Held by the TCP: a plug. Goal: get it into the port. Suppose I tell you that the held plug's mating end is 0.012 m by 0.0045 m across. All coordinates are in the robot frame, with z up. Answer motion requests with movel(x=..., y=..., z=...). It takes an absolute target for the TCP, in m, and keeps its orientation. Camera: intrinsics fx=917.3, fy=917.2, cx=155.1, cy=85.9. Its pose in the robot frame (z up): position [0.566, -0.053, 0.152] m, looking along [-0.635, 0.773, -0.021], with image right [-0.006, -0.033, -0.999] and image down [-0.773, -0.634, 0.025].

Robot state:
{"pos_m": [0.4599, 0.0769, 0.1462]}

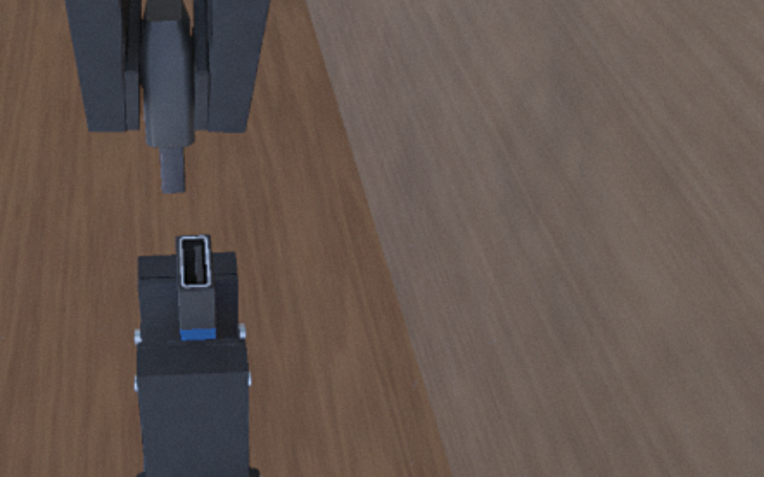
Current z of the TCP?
0.1462
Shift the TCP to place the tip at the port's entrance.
movel(x=0.4391, y=0.0721, z=0.1420)
